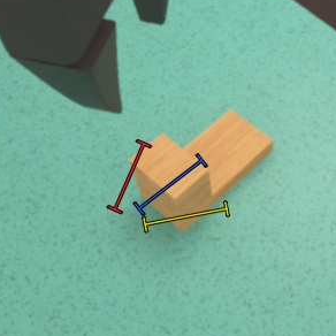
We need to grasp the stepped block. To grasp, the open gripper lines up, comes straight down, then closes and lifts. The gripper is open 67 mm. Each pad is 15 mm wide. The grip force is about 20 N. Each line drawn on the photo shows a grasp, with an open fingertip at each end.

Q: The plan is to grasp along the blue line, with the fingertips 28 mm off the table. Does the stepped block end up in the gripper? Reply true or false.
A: true
